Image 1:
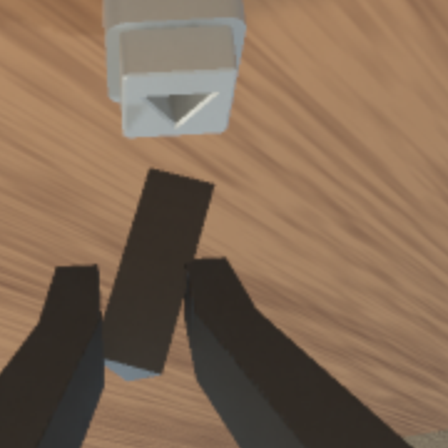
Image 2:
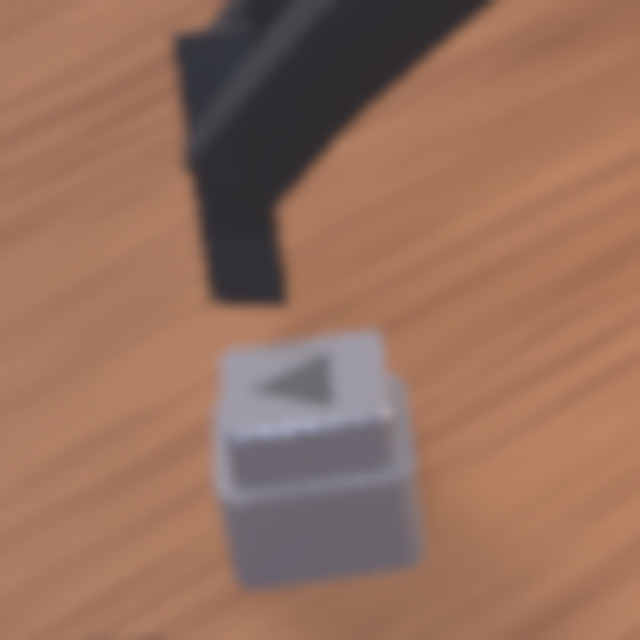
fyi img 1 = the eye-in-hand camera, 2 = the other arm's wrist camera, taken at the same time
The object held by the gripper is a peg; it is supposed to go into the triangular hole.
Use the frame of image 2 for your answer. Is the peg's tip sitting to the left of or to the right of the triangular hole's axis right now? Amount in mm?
3 mm left

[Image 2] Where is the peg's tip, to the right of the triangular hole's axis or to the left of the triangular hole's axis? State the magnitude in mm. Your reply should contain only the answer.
3 mm left

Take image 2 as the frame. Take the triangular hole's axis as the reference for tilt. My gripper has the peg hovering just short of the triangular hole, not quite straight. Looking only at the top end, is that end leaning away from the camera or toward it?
Away from the camera.
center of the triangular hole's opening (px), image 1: (177, 106)
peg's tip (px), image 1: (181, 184)
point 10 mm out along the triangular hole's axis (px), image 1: (183, 164)
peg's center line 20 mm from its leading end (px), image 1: (146, 302)
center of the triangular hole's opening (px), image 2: (302, 381)
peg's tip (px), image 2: (262, 298)
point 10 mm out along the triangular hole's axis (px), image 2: (291, 309)
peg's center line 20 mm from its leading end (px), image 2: (237, 122)
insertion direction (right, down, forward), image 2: [0.05, 0.73, 0.68]
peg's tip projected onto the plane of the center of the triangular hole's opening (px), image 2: (276, 383)
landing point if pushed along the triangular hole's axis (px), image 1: (175, 116)
